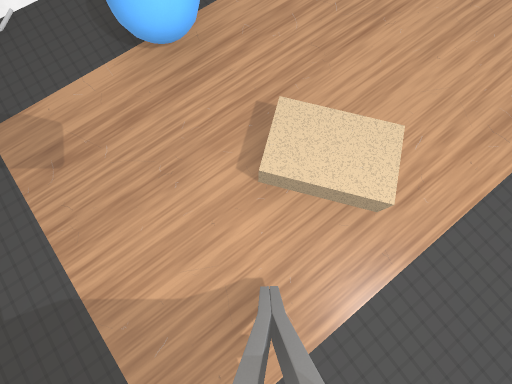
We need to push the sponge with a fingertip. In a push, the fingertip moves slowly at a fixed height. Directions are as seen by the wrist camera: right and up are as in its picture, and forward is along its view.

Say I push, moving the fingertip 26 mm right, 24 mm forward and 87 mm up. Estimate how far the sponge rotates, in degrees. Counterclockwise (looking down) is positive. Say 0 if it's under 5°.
-16
